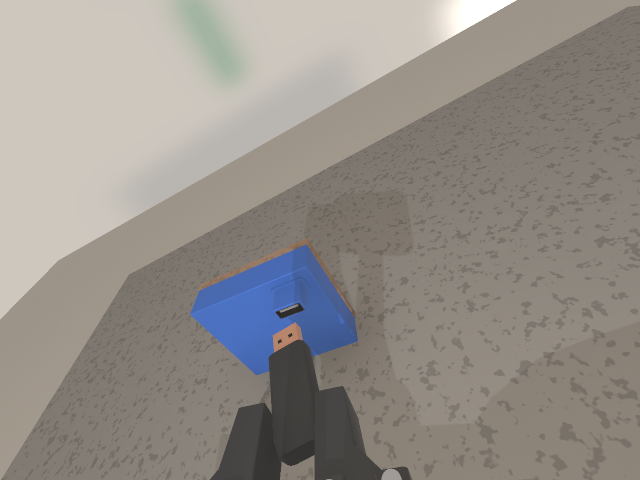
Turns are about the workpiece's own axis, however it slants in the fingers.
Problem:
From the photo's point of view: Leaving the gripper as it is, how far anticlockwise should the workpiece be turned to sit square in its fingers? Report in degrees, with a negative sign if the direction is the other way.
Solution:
-11.3
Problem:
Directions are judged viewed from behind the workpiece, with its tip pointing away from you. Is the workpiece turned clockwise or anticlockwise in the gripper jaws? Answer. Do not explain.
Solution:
anticlockwise
